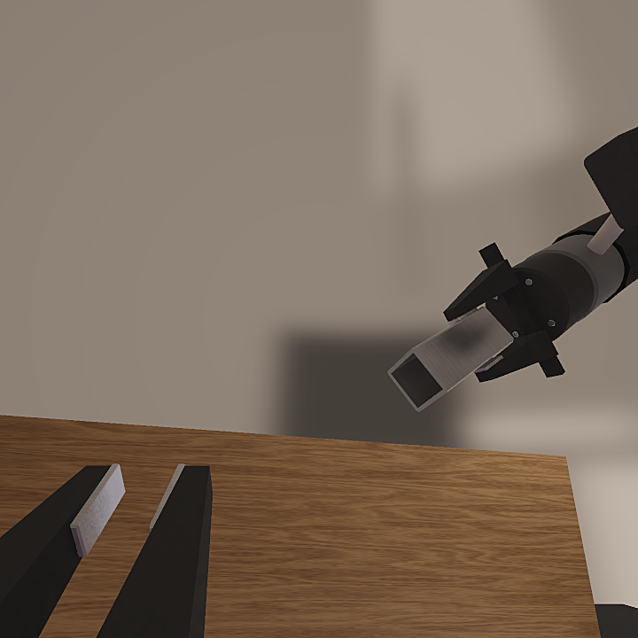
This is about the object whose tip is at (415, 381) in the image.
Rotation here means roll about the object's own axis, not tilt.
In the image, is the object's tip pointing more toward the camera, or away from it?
toward

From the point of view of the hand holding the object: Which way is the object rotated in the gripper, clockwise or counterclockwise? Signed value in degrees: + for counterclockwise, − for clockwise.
-16
